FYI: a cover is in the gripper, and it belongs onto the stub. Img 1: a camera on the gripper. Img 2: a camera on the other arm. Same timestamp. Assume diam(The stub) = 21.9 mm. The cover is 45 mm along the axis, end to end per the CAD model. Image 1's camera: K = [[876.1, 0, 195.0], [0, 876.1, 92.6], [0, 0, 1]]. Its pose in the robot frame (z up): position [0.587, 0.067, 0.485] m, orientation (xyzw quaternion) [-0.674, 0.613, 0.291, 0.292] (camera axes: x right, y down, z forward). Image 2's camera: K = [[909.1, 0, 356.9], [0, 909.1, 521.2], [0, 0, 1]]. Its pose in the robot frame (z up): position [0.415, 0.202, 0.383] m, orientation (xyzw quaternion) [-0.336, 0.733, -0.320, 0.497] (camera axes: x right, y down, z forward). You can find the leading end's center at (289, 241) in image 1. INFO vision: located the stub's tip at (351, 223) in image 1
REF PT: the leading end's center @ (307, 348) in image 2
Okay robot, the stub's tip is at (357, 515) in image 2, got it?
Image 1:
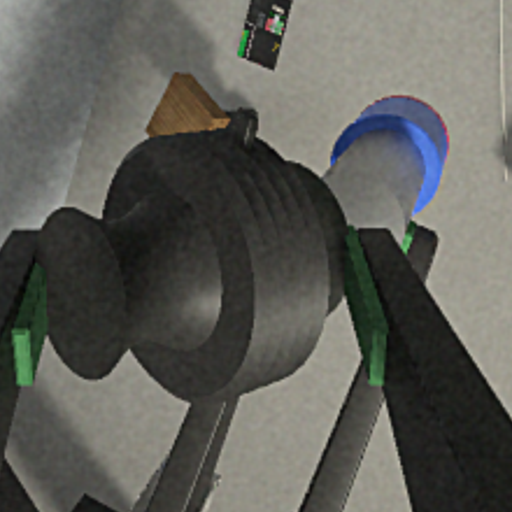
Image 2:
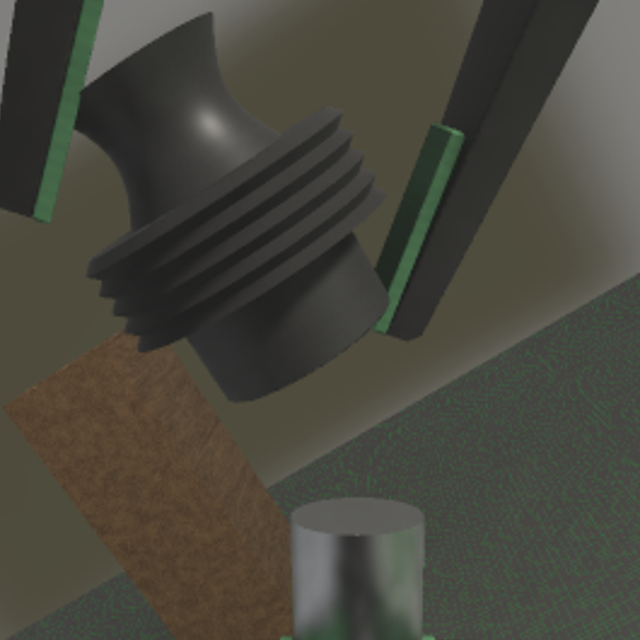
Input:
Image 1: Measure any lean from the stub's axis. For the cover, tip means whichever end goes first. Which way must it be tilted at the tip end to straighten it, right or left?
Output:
left
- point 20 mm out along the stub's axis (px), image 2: (357, 393)

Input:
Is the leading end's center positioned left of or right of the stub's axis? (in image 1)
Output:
left

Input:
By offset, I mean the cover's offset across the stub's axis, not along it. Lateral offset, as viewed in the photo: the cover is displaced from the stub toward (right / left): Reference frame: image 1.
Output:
Left
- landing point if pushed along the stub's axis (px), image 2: (310, 514)
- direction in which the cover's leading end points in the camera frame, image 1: [0.77, -0.06, 0.64]
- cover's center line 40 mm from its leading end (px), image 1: (106, 285)

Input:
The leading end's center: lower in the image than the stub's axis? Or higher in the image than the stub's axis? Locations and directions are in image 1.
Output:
higher

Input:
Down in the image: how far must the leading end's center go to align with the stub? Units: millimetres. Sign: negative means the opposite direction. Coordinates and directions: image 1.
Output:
3.1
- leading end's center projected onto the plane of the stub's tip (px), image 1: (317, 206)
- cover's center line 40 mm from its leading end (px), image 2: (156, 103)
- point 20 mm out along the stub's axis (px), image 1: (335, 250)

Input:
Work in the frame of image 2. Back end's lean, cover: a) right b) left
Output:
b

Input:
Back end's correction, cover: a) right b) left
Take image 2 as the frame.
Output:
a
